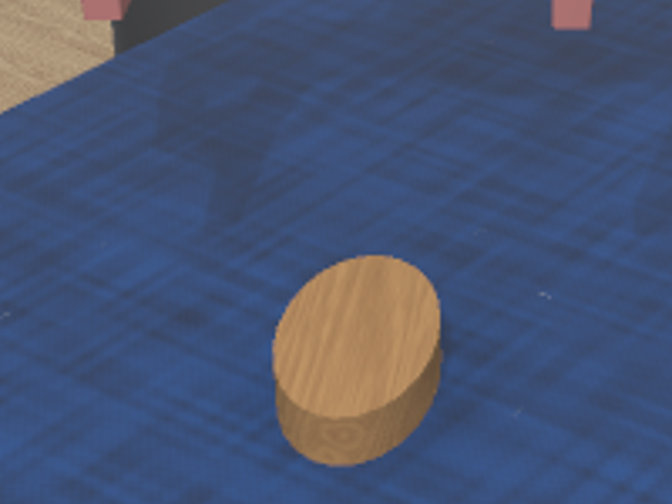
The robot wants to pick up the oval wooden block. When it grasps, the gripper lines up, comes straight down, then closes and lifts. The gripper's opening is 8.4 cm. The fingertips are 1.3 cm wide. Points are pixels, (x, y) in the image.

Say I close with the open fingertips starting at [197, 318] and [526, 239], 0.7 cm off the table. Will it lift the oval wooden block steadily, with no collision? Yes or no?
No
